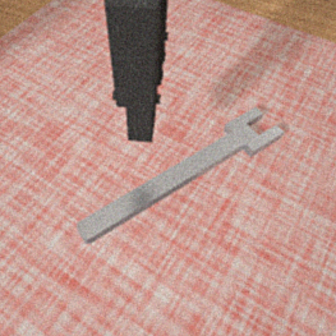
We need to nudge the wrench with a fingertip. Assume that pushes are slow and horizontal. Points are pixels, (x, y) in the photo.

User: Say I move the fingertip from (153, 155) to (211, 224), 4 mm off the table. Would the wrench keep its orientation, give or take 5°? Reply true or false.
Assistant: false
